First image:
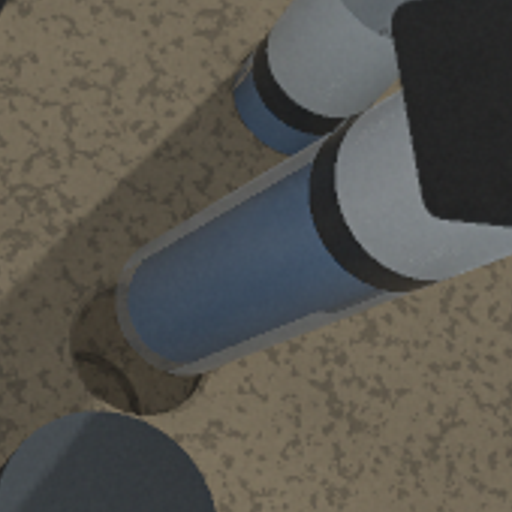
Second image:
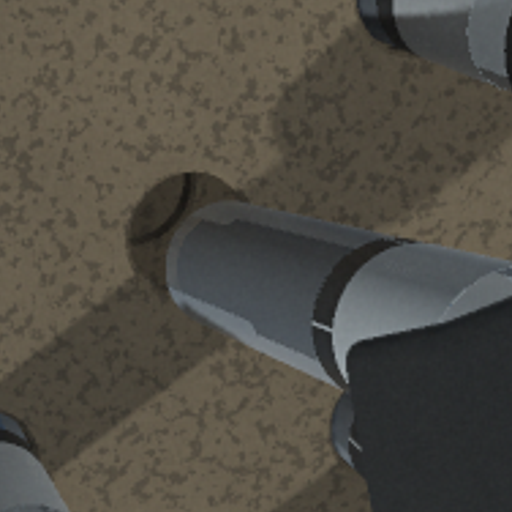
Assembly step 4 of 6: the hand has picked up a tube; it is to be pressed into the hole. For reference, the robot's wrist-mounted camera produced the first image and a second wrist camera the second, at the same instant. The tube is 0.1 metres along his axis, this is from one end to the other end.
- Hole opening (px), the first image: [141, 347]
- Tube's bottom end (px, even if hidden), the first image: [178, 306]
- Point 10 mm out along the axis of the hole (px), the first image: [168, 318]
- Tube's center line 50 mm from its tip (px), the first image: [393, 201]
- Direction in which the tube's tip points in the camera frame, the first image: [-0.30, 0.25, 0.92]
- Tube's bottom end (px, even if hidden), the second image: [223, 264]
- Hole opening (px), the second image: [190, 234]
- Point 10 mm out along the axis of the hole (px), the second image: [214, 255]
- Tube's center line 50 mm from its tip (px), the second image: [390, 321]
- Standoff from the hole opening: 1.4 cm
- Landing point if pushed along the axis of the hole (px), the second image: [190, 235]
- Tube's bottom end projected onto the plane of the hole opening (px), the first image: [141, 346]
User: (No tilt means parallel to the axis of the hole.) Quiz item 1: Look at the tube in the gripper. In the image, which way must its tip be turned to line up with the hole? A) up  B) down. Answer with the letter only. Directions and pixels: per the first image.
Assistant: B
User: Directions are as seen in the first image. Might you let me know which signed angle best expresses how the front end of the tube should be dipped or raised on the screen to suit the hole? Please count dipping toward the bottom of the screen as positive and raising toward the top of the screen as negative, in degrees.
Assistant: +9°
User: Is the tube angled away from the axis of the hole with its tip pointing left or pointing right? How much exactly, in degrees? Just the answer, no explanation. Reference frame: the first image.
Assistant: Left, 3 deg
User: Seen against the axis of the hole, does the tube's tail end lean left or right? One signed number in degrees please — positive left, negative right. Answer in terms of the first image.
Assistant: -3
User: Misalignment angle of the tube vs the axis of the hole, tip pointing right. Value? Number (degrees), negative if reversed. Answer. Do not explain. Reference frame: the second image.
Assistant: 0
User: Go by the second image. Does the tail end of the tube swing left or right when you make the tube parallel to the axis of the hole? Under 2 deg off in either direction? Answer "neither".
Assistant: neither
